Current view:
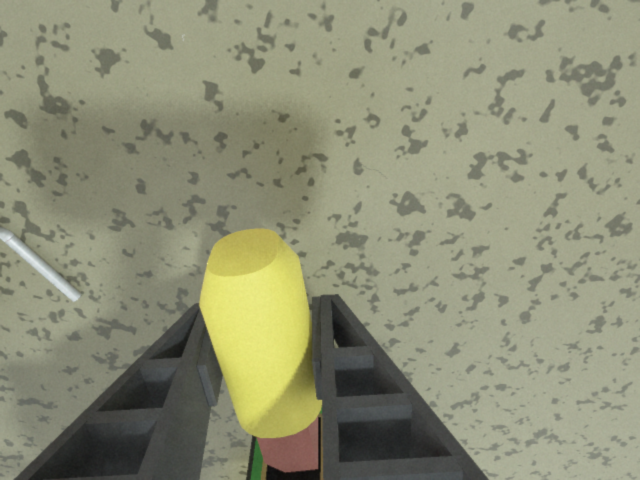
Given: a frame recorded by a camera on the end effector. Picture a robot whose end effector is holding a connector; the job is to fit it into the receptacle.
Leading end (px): (292, 436)
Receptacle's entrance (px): (294, 452)
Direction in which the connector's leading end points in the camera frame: [0.14, 0.86, 0.49]
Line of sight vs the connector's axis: 39°
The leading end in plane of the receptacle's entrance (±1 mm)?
No
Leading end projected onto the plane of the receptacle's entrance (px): (294, 448)
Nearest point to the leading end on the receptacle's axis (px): (292, 440)
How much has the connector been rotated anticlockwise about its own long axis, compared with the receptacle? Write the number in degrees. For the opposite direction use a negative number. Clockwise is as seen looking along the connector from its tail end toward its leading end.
1
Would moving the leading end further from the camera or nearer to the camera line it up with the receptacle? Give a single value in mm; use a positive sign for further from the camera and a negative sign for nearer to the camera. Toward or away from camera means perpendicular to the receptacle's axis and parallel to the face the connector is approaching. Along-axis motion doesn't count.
-0.9
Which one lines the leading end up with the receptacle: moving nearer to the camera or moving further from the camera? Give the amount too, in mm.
Nearer, 0.9 mm
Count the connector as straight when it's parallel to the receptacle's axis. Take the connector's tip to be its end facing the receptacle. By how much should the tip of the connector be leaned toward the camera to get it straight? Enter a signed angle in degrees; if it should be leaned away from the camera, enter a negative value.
-4°
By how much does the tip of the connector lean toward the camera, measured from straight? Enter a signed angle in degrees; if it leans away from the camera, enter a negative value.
4°
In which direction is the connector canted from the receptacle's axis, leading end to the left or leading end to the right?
Right
